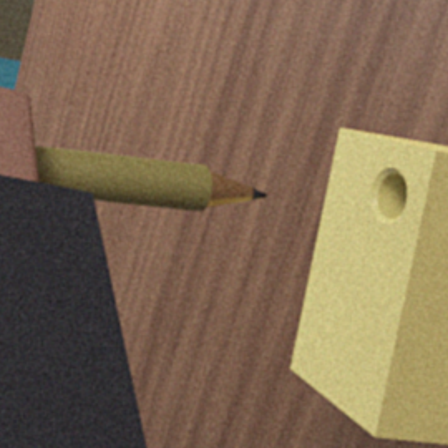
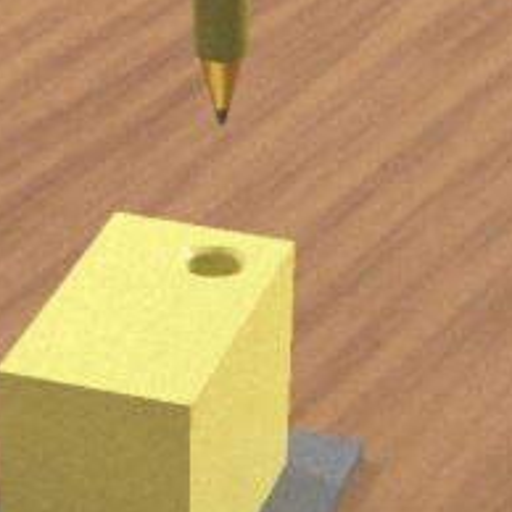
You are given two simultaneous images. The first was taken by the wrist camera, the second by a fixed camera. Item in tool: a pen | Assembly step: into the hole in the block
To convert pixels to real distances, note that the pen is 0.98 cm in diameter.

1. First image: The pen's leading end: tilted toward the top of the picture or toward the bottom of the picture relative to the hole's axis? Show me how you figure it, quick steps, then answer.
Leading end at [265, 195]
30 mm back along its center line: [130, 180]
If it were straight, that would be at [132, 175]
The difference has a component of 5.8 px toward the bottom of the picture
At about 4.87 px/mm, that's 5.8 / 4.87 = 1.2 mm
Its back end leans asin(1.2 / 30) = 2° that way, so its leading end points toward the top of the picture
Answer: up
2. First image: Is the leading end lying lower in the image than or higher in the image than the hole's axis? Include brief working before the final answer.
Leading end at [265, 195], hole at [388, 195]
Gap along the axis ≈ 29.9 mm
Pushed straight in, it lands at [390, 214]
Its miss has a component of 18.9 px toward the bottom of the picture
Scale that way ≈ 4.57 px/mm
Offset = 18.9 / 4.57 = 4.1 mm
Answer: lower
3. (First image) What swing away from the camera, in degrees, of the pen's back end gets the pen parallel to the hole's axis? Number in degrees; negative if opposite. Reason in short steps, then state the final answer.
Leading end at [265, 195]
30 mm back along its center line: [130, 180]
If it were straight, that would be at [132, 175]
The difference has a component of 1.1 px further from the camera
At about 1.73 px/mm, that's 1.1 / 1.73 = 0.6 mm
Its back end leans asin(0.6 / 30) = 1° that way, so its leading end points nearer to the camera
Answer: -1
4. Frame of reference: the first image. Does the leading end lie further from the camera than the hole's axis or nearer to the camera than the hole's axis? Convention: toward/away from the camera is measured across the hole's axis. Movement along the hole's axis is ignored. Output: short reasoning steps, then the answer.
The first image: leading end at [265, 195], hole at [388, 195]
The second image: leading end at [221, 123], hole at [213, 261]
Let g be the gap along the axis, d the offset away from the first image's camera, and s the offset downward in the first image
s ≈ 4.1 mm
In the first image it looks 23.2 mm out along the axis: 0.81 g + 0.59 d - 0.01 s = 23.2
In the second image it looks 0.9 mm across the axis (right is positive): -0.99 d - 0.17 s = 0.9
Solving: g = 29.9 mm, d = -1.6 mm
Answer: nearer
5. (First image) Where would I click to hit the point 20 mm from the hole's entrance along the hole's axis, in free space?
[306, 182]
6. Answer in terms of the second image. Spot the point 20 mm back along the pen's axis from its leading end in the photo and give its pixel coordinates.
[220, 20]
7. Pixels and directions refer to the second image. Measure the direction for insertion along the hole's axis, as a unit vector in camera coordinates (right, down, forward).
[-0.05, 0.84, 0.55]
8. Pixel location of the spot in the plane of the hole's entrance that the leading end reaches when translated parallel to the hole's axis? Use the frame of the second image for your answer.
[218, 272]
